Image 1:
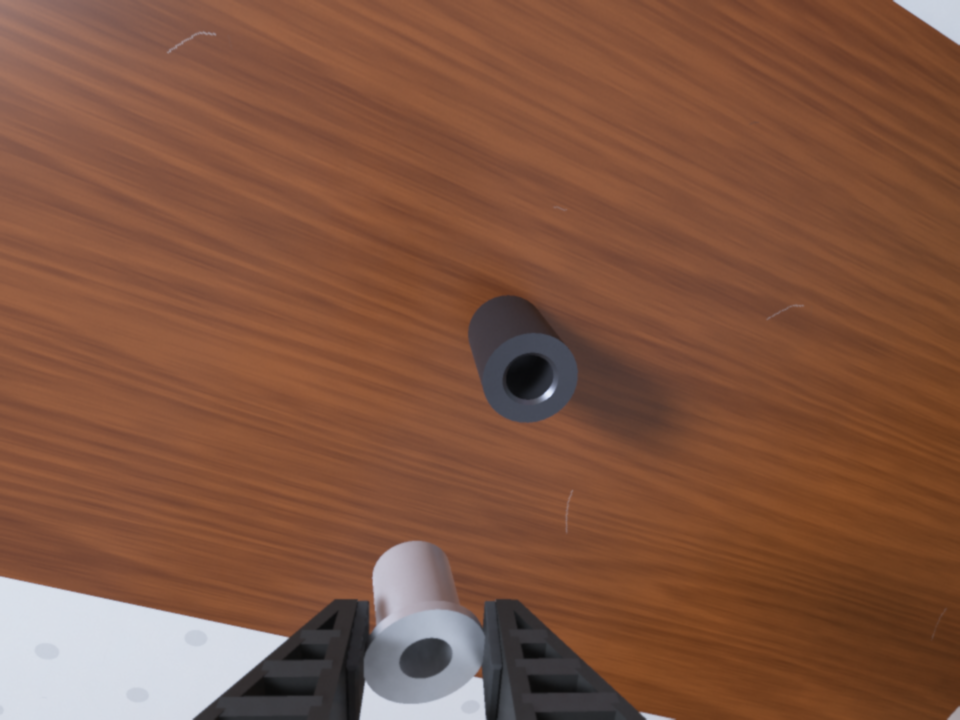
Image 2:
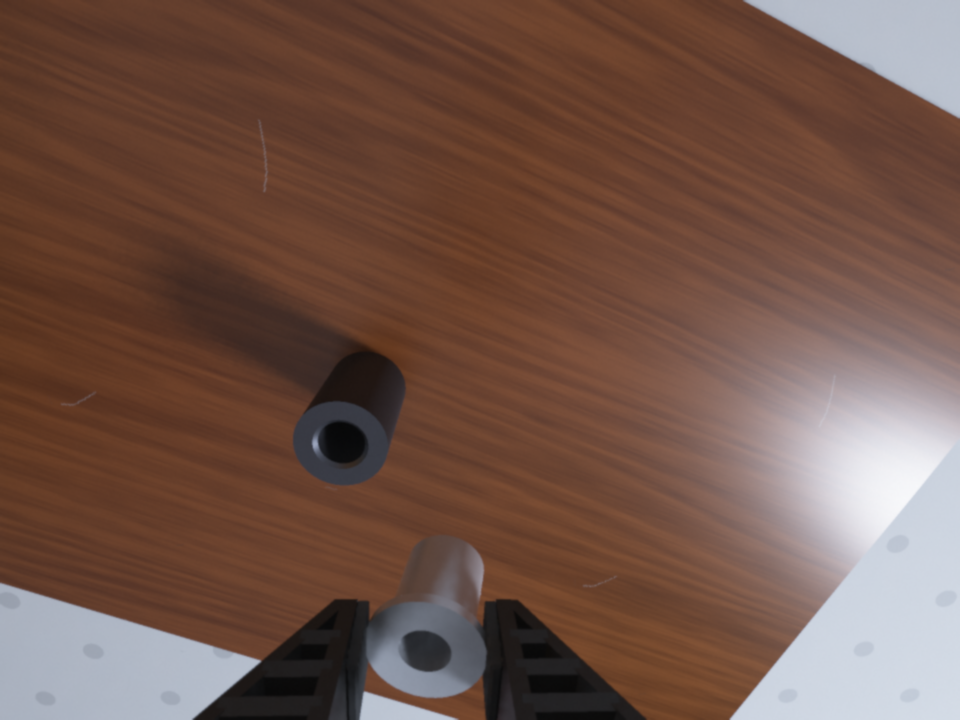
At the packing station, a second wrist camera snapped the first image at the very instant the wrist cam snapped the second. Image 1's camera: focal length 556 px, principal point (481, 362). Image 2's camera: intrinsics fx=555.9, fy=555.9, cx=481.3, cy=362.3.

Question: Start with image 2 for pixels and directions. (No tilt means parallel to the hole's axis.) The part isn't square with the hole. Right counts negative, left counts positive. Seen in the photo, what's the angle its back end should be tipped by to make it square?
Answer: -7°

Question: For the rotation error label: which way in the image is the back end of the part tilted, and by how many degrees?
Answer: Left, 7°

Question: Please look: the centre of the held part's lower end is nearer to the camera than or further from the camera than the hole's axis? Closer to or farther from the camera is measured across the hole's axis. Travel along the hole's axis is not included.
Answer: nearer

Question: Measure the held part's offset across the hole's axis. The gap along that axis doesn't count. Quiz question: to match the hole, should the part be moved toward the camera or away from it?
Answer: Away from it

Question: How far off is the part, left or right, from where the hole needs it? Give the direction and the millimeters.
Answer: 34.7 mm right

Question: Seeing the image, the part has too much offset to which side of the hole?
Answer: The right
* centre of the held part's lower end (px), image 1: (411, 572)
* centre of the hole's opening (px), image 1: (530, 379)
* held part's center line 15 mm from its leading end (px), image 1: (421, 629)
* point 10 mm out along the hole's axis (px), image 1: (536, 391)
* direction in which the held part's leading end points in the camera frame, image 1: [-0.23, -0.36, 0.90]
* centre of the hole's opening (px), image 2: (340, 444)
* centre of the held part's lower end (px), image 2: (445, 567)
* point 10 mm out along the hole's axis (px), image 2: (333, 459)
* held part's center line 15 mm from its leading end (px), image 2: (431, 622)
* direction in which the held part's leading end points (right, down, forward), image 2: [0.11, -0.34, 0.93]
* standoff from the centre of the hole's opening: 73.4 mm
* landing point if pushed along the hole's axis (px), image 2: (457, 414)
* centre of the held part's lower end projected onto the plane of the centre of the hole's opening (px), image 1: (411, 416)

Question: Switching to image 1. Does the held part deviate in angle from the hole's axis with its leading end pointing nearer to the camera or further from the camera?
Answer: nearer

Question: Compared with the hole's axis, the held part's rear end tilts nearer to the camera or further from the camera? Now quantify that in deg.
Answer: 2° further

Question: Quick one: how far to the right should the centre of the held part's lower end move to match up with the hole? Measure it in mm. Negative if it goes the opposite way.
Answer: +41.3

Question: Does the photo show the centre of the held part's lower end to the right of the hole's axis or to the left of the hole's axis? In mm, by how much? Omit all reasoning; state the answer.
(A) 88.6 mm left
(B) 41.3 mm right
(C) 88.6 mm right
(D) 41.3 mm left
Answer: D
